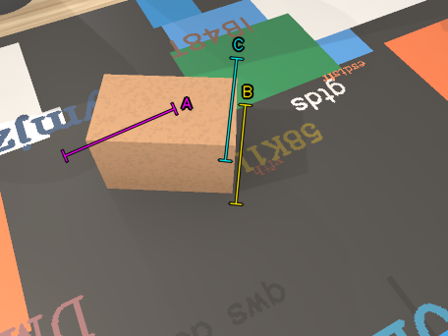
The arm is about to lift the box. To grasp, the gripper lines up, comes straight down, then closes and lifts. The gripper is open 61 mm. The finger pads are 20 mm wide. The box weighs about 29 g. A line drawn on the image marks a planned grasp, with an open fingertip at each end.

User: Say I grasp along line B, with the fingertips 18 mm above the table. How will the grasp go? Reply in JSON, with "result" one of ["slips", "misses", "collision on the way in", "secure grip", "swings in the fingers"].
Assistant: {"result": "secure grip"}
